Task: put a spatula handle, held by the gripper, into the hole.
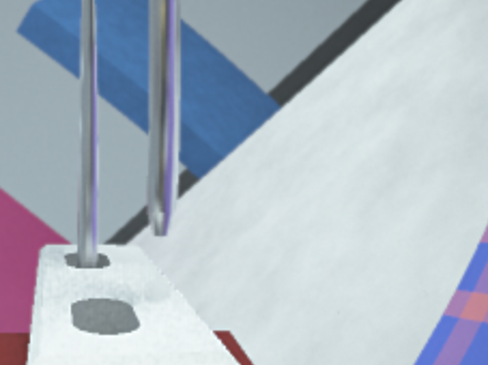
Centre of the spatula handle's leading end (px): (161, 232)
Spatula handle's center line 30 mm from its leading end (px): (165, 40)
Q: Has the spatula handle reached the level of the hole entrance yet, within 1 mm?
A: No
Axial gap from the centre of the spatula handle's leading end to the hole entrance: 11 mm
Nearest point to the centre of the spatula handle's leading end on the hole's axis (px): (105, 239)
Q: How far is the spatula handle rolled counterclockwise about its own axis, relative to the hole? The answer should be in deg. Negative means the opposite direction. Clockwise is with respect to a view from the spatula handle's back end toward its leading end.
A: -18
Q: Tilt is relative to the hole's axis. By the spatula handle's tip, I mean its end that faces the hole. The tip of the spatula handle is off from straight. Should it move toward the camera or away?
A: toward
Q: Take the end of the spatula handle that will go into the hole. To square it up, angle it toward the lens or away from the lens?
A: Toward the lens
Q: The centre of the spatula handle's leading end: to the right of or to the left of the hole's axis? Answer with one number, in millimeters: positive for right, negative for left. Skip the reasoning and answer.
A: +8
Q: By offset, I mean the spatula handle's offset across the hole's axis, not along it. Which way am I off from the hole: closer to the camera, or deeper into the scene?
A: Deeper into the scene.
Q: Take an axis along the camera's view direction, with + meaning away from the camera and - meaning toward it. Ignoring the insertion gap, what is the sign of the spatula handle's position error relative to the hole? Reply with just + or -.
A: +
